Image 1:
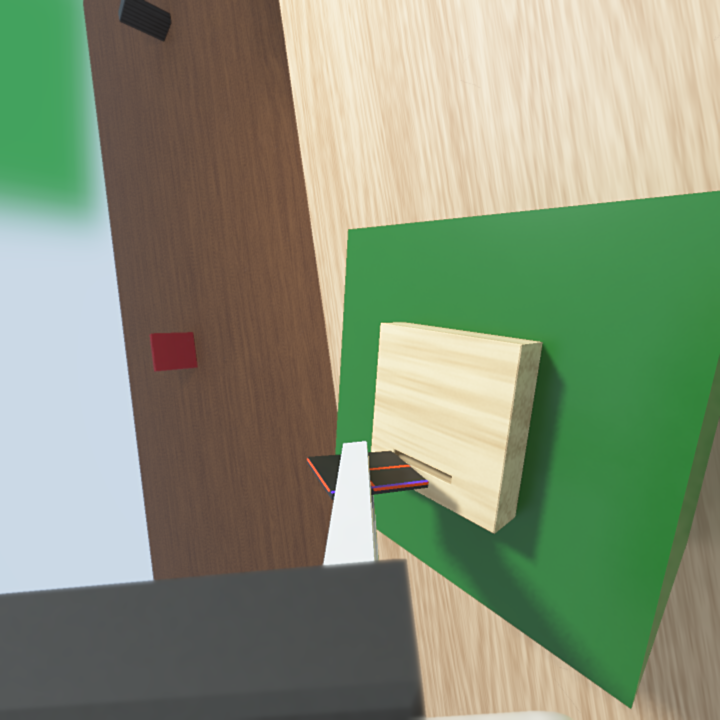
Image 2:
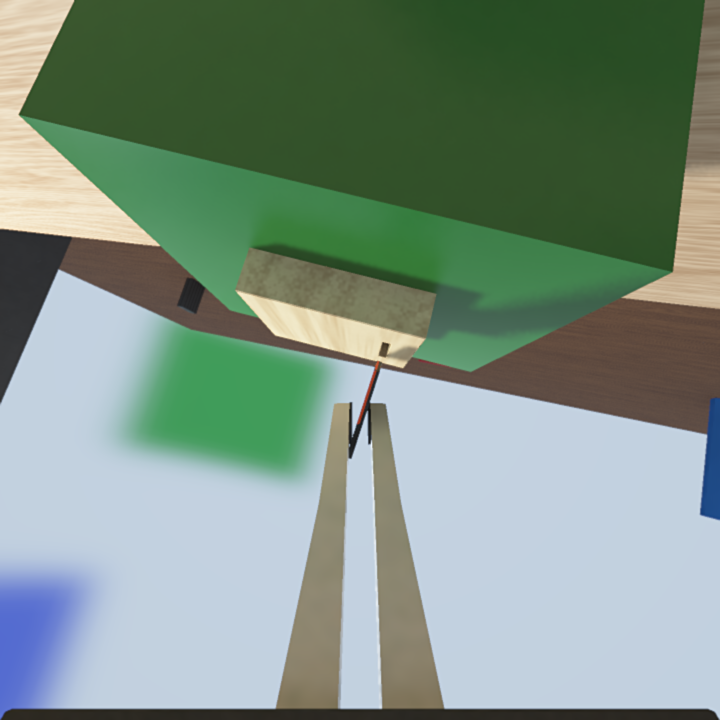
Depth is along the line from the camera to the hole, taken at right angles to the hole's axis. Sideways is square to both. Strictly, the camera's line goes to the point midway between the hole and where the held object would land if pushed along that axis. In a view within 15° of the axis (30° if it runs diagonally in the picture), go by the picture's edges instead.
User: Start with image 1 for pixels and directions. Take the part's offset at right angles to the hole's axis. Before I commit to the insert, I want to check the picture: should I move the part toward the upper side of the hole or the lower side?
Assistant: Move it toward the lower side in the picture.
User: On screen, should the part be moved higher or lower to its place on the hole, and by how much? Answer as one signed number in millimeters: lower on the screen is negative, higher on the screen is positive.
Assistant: -1.1 mm
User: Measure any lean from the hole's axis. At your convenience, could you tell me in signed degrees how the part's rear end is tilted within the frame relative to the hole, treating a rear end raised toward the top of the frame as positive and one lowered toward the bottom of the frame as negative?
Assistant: +14°
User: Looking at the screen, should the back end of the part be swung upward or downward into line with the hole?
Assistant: downward
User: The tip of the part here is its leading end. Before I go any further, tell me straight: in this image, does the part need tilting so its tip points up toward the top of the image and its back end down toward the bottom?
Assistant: Yes
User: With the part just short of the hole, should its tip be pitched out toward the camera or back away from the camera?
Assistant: Back away from the camera
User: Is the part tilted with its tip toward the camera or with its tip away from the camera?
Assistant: It's tilted 13° with its tip toward the camera.
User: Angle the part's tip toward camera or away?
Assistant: away
